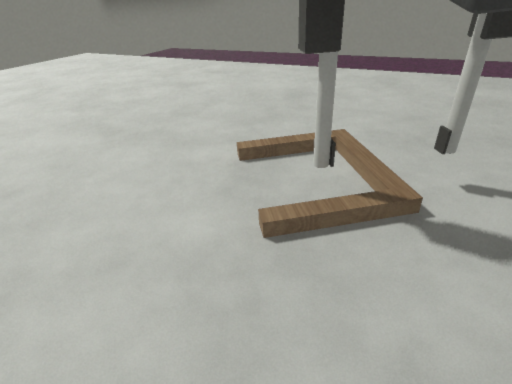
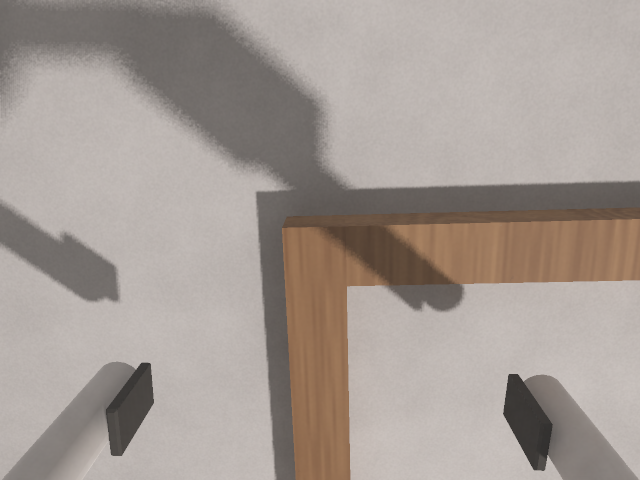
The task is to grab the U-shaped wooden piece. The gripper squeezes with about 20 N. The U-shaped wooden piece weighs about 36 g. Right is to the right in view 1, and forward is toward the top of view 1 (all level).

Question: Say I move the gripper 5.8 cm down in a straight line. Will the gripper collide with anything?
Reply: Yes.
